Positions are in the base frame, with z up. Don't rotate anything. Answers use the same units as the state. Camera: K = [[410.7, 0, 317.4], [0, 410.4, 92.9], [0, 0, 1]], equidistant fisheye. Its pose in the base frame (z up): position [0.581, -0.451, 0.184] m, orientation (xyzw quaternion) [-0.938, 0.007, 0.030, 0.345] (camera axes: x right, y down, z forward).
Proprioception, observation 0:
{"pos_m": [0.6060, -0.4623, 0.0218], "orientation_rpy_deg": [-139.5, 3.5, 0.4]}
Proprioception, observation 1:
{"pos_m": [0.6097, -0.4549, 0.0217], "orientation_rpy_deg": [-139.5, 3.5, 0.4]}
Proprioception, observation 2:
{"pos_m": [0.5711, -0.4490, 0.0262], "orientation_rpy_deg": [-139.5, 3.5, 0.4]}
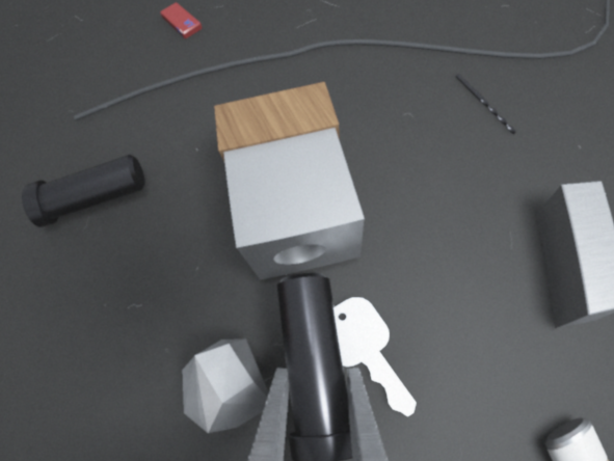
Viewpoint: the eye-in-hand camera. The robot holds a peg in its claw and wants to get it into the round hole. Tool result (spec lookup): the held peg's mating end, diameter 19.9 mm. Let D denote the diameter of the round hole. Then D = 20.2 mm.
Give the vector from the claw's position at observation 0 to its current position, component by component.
[-0.0349, 0.0133, 0.0044]
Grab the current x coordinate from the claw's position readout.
0.5711
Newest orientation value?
[-139.5, 3.5, 0.4]
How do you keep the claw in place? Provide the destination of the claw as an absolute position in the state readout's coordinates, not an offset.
[0.5711, -0.4490, 0.0262]
